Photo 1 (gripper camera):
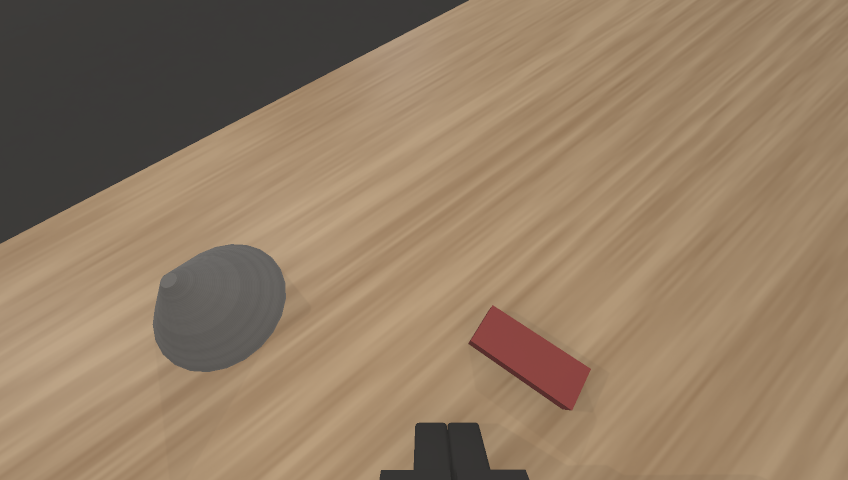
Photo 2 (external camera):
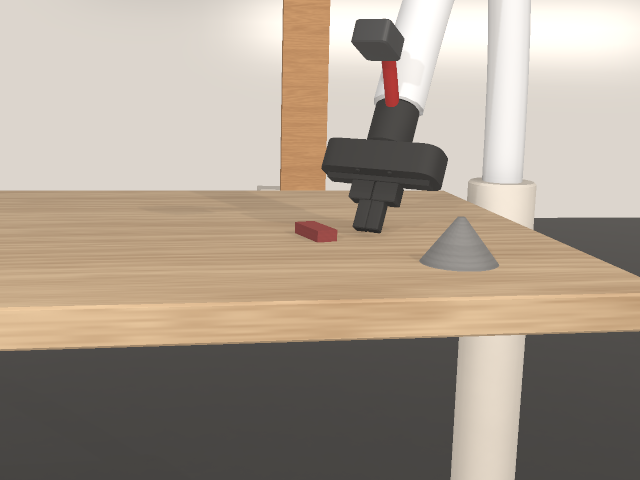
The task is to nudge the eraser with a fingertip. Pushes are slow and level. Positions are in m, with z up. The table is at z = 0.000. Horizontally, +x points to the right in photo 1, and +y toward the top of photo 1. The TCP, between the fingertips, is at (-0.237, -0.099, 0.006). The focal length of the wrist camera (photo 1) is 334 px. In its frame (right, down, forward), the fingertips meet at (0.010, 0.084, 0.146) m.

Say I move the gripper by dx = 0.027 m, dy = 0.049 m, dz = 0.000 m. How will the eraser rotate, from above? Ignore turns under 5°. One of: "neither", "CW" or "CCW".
CW
